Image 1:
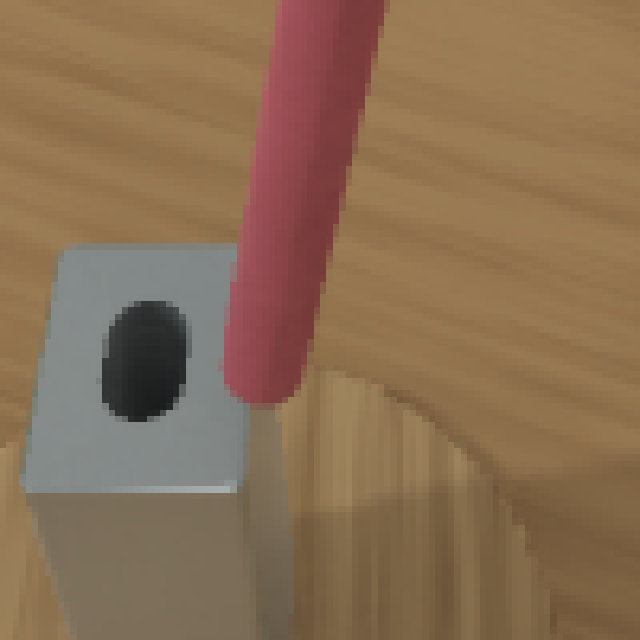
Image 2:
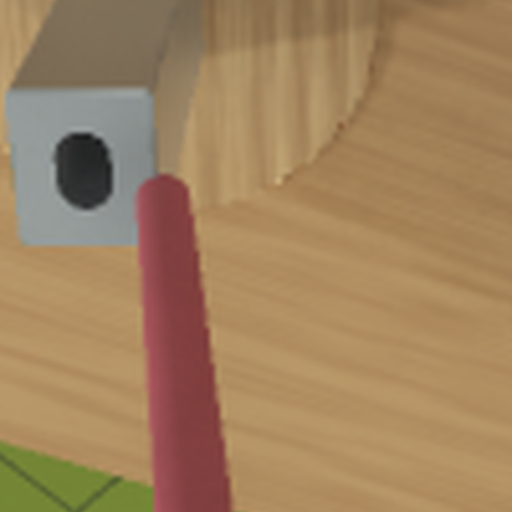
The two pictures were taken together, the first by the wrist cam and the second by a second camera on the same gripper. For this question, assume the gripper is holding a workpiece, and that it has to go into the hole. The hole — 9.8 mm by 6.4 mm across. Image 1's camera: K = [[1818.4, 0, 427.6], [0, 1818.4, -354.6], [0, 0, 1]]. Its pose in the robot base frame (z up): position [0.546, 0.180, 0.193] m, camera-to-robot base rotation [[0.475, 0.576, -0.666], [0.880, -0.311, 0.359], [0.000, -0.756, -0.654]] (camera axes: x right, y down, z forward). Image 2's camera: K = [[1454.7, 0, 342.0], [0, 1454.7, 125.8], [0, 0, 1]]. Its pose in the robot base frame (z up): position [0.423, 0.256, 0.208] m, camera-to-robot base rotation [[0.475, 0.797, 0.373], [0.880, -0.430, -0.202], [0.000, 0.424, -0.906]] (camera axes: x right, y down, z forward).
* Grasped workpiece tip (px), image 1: (264,347)
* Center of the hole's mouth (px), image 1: (145,359)
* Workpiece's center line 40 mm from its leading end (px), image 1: (330,7)
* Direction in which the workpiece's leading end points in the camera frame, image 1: [-0.16, 0.75, 0.64]
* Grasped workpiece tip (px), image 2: (164,211)
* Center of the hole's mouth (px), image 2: (83,171)
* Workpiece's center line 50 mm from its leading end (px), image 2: (192,503)
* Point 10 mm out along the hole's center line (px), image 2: (68,213)
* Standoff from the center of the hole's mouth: 5.8 mm
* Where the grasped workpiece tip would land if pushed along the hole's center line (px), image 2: (169,187)
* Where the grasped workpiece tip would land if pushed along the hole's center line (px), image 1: (269,385)
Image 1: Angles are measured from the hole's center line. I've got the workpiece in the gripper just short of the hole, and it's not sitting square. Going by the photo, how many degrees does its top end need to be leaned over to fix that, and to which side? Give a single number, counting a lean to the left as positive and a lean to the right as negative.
8.8°
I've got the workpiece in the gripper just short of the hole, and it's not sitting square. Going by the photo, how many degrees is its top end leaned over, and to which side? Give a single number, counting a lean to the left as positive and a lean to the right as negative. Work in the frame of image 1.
-8.8°
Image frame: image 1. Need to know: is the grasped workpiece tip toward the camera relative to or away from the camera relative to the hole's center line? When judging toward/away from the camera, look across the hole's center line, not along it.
Toward
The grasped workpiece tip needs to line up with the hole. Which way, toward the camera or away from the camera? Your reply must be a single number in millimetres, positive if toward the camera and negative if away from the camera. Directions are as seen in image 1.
-4.3
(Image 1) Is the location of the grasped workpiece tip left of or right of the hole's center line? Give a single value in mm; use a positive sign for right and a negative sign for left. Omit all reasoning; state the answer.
8.8
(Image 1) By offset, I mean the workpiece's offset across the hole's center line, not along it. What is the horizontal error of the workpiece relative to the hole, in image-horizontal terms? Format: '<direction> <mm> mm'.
right 8.8 mm
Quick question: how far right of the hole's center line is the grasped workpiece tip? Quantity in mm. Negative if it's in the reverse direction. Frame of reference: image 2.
9.8
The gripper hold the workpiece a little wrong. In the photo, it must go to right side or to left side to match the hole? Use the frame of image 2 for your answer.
Left side
